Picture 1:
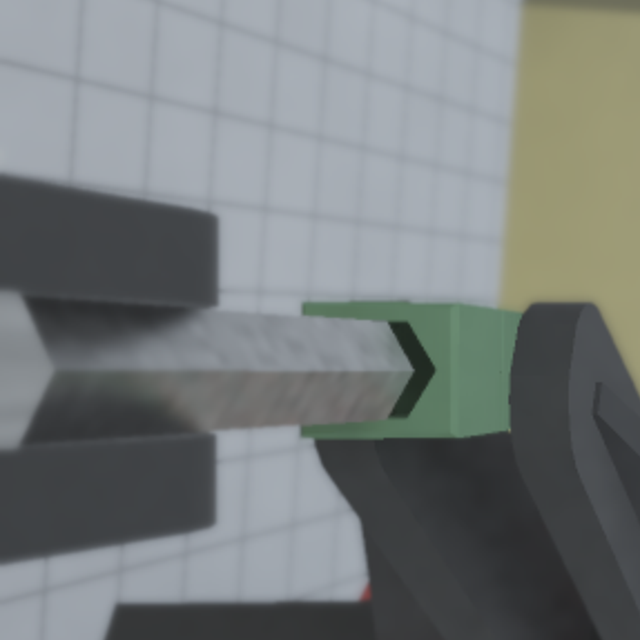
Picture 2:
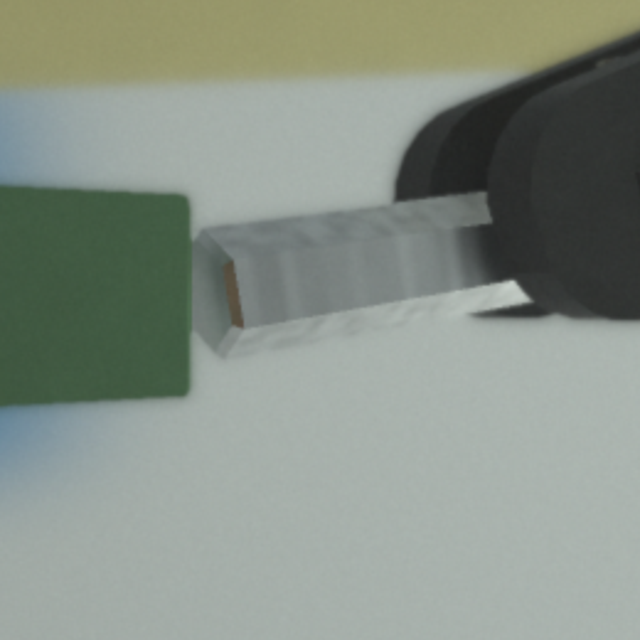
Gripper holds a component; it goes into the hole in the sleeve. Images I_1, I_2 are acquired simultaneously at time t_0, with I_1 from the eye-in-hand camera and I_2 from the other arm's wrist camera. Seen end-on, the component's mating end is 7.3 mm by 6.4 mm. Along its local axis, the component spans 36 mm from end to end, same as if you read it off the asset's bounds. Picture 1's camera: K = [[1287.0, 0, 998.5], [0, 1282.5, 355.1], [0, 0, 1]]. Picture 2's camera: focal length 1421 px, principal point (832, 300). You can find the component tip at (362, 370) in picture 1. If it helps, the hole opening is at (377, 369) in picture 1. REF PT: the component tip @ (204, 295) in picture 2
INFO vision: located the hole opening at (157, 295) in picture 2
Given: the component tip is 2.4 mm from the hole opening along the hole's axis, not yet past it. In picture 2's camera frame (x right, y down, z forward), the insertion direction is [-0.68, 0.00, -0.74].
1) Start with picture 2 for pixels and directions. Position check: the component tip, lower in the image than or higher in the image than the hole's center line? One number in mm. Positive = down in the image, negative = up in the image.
0
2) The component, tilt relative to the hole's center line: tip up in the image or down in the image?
down
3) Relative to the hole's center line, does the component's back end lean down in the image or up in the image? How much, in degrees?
9° up
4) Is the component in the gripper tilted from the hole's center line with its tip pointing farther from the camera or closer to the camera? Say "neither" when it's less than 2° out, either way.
neither
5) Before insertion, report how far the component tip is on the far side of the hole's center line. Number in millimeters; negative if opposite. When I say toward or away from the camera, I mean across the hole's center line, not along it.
0
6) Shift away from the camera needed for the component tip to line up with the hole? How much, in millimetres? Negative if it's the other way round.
0
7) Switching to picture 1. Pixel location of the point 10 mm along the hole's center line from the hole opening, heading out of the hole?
(309, 370)
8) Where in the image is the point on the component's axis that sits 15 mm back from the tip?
(202, 370)
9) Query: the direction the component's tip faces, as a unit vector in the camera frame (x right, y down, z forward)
[0.07, 0.01, 1.00]
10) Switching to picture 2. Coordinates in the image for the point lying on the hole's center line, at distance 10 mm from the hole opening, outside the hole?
(336, 295)
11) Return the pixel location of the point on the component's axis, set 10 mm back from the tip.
(373, 268)
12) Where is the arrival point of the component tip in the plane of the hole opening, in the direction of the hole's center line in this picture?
(157, 296)
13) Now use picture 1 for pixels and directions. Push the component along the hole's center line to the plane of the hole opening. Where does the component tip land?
(377, 370)
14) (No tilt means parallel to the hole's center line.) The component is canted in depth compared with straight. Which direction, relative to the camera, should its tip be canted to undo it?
Away from the camera
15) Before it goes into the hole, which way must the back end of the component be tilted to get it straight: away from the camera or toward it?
The back end must be tilted 9° toward the camera.
